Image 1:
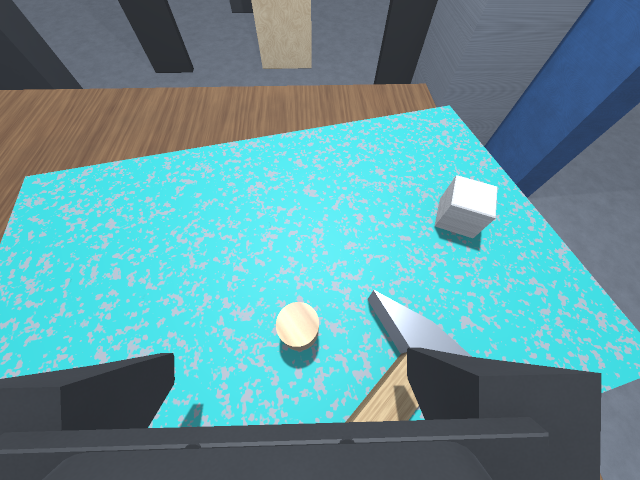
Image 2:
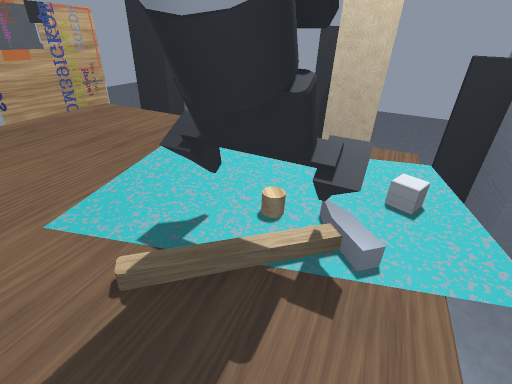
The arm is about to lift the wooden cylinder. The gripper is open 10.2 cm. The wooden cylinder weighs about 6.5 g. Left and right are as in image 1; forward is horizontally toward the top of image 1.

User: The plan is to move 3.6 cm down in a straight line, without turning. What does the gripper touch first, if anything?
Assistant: The hammer
